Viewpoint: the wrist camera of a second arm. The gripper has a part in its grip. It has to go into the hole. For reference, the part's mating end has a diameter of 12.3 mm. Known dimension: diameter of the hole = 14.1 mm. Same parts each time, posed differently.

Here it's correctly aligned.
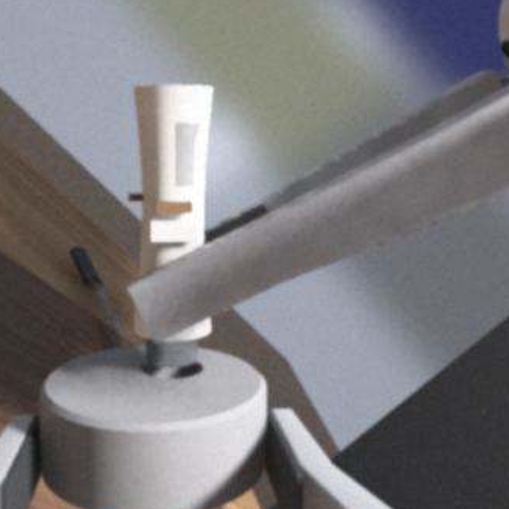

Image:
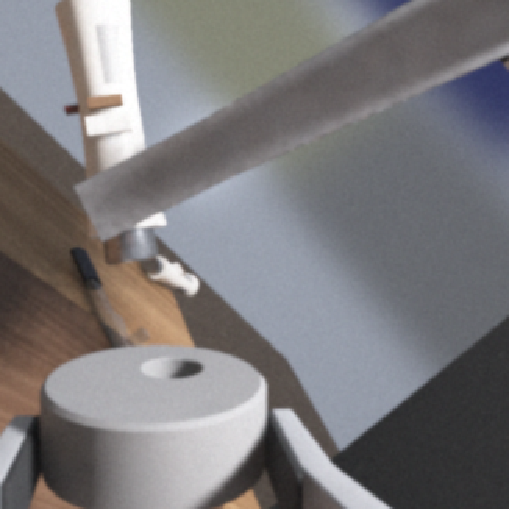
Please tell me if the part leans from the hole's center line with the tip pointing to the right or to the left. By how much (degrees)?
Right, 9°

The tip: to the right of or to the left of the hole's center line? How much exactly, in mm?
Left, 9.4 mm

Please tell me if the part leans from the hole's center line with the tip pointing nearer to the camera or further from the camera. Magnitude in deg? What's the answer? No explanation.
Nearer, 12°

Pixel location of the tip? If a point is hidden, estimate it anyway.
[132, 261]

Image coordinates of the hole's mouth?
[172, 367]

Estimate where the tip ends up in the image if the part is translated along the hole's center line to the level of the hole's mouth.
[132, 366]

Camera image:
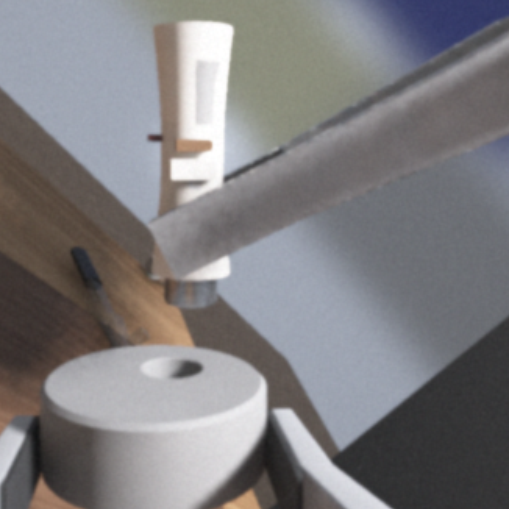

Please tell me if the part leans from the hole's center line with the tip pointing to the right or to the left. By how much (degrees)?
0°

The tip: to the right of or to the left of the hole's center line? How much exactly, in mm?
Right, 4.2 mm

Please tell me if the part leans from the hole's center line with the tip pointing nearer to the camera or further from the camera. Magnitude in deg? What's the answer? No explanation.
0°

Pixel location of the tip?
[190, 301]

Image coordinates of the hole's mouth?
[172, 367]

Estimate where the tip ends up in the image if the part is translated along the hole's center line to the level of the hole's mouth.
[190, 367]
